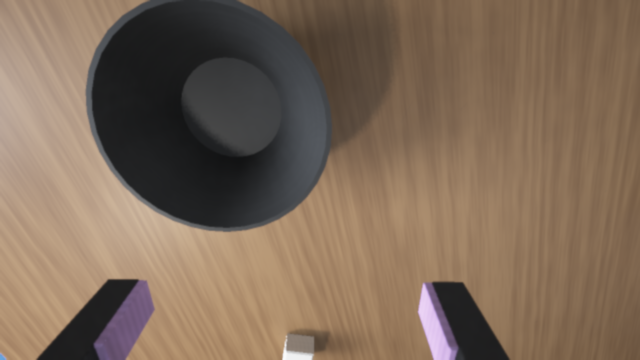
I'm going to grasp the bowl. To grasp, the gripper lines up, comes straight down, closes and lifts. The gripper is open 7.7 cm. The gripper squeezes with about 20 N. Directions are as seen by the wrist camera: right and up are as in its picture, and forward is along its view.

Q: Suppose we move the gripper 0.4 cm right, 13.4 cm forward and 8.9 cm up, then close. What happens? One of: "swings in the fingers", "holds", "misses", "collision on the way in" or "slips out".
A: swings in the fingers

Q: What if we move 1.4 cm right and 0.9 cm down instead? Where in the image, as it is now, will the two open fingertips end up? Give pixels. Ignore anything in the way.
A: (201, 326) and (470, 328)

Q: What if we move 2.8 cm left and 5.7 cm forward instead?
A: (152, 252) and (322, 253)
